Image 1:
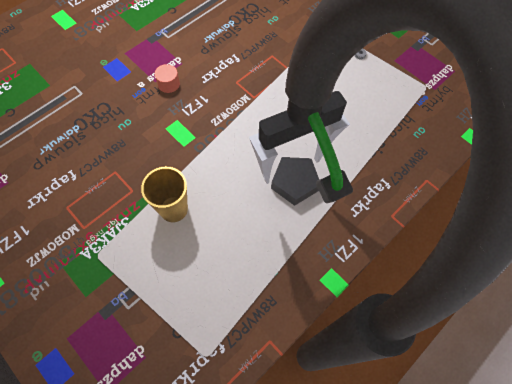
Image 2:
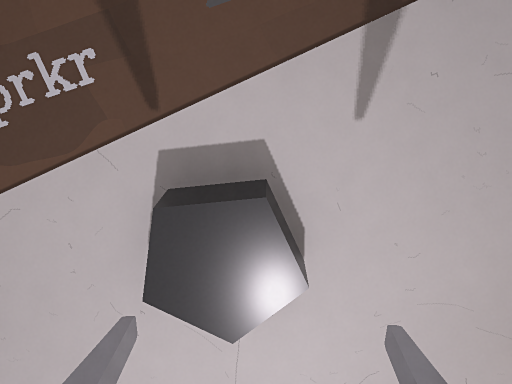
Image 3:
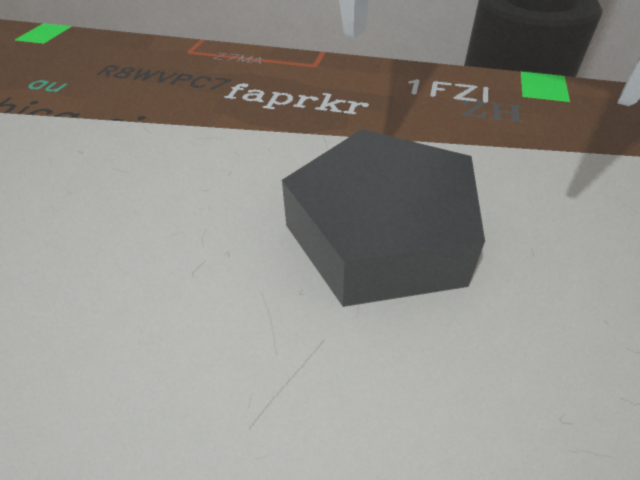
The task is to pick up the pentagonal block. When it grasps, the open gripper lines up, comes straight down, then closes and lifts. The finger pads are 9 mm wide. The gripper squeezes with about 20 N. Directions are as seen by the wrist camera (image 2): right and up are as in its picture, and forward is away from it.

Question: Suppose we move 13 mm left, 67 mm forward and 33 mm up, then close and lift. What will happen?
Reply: It's held firmly, and lifts cleanly.
